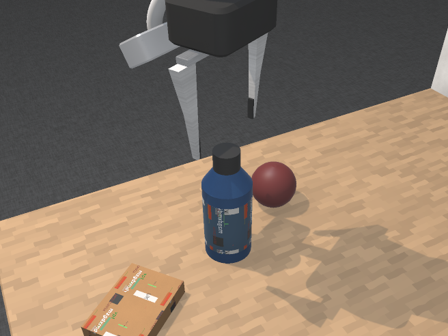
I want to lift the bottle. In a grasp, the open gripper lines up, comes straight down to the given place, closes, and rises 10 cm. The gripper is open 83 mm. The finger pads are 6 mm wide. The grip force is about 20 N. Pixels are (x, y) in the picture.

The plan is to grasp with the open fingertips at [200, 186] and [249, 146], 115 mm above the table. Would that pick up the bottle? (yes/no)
yes
